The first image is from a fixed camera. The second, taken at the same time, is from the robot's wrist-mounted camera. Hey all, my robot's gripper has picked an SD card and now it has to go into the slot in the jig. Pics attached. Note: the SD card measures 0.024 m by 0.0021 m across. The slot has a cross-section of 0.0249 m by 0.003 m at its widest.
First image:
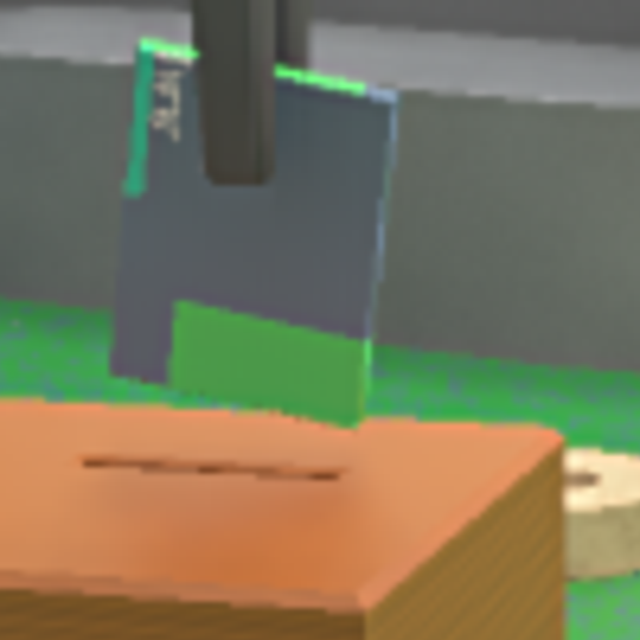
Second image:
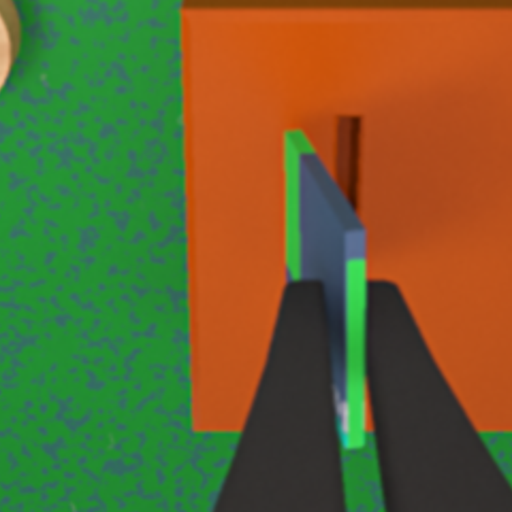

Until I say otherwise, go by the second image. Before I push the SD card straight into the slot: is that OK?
Not yet. Swing the SD card's rear end 10 degrees left and 9 degrees away from the camera, pivoting on its leading end. Shift the SD card 7 mm right and 1 mm away from the camera. Then slide it straight in.

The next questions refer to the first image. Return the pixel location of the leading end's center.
(234, 399)

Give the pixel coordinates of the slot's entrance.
(206, 466)

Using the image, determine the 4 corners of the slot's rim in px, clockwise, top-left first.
(72, 463), (84, 455), (343, 469), (332, 478)

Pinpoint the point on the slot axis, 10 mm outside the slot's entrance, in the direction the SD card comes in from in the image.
(204, 357)

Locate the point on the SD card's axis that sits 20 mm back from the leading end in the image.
(254, 195)

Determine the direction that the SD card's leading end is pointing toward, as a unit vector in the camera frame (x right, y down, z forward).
[-0.06, 0.83, 0.55]

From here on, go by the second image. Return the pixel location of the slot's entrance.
(346, 200)

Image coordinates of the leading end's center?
(293, 217)

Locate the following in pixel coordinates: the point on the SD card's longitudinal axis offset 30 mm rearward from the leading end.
(350, 332)

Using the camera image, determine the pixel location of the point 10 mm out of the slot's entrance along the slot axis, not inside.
(353, 243)

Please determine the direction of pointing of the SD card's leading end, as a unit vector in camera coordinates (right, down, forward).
[-0.16, -0.19, 0.97]

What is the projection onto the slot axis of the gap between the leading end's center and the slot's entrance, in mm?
4 mm

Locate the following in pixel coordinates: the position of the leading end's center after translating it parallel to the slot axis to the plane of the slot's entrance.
(292, 198)

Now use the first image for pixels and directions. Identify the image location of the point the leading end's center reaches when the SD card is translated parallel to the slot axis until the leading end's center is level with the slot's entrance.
(236, 447)
